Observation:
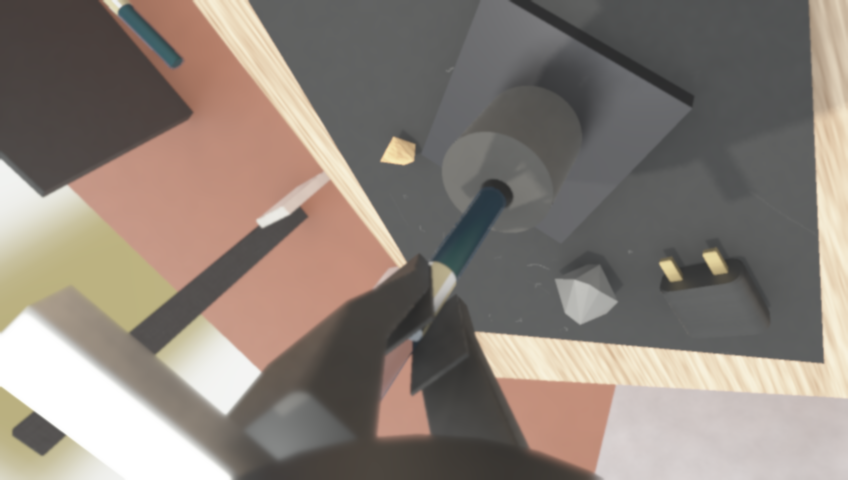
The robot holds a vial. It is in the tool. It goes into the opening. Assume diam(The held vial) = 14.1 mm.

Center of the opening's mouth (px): (496, 194)
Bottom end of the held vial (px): (492, 198)
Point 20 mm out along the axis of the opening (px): (479, 219)
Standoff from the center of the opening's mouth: 3 mm
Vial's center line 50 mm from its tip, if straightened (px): (444, 268)
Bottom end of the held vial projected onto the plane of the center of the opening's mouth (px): (494, 195)
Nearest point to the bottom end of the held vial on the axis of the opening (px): (494, 197)
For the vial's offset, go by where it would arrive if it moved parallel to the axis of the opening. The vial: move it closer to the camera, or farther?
Closer
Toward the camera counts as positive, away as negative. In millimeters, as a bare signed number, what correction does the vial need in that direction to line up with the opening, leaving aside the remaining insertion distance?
1
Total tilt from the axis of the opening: 0°
